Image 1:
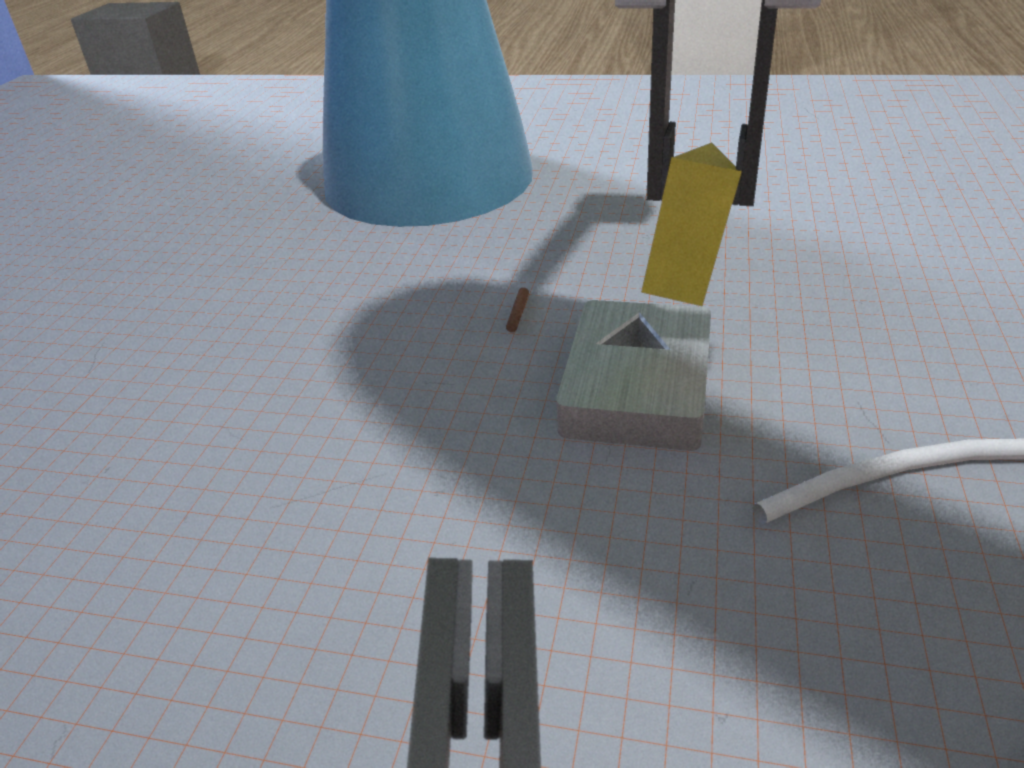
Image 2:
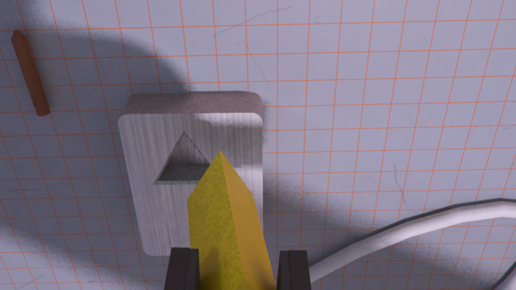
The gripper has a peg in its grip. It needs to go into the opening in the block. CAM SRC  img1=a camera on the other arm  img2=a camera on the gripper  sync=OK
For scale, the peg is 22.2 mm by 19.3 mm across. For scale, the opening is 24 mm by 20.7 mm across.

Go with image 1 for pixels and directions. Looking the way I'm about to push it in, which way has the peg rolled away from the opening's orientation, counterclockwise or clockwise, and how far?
Clockwise, 3°.
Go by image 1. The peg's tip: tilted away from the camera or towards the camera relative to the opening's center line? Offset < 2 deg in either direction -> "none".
none
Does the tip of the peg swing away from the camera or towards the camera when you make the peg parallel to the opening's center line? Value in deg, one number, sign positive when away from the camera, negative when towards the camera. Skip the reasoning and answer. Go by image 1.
-1
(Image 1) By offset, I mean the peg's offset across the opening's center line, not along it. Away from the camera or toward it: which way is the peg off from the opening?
away
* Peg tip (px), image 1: (673, 290)
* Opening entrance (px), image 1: (634, 334)
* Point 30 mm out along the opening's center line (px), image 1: (637, 263)
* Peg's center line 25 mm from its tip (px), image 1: (689, 229)
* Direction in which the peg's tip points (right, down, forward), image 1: [-0.09, 0.77, 0.63]
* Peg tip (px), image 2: (220, 182)
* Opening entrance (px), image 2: (187, 167)
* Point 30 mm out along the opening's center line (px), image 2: (177, 225)
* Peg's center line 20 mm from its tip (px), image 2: (227, 224)
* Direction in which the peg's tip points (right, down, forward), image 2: [-0.17, -0.56, 0.81]
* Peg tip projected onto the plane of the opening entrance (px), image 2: (222, 153)
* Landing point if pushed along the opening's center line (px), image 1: (671, 328)
